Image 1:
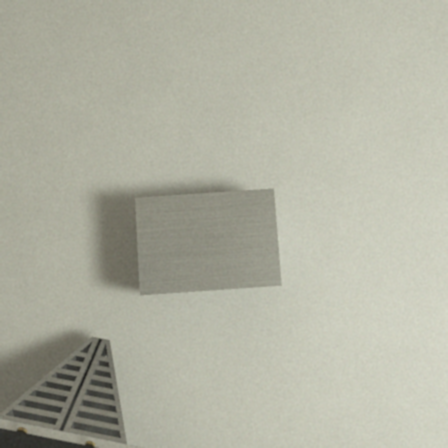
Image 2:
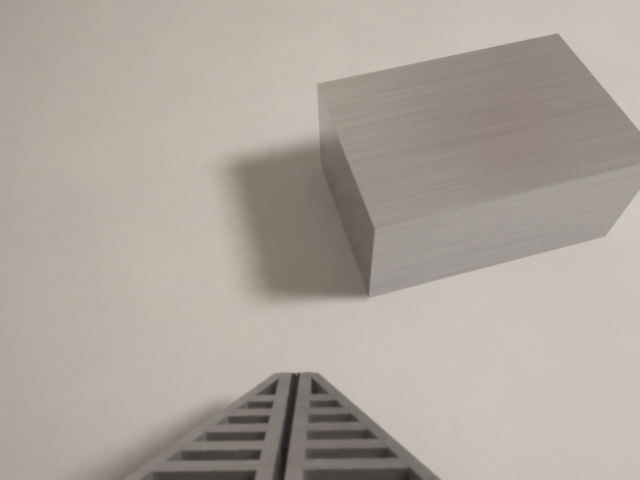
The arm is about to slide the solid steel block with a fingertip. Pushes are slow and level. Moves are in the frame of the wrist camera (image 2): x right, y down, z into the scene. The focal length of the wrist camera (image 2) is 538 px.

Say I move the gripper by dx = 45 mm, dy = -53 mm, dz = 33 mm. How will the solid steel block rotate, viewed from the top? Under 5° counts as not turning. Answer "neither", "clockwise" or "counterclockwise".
clockwise

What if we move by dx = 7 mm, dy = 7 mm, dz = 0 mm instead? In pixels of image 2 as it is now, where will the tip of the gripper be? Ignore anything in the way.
(325, 420)

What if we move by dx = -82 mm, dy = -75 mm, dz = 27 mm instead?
(26, 116)

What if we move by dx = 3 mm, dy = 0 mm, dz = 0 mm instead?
(310, 393)
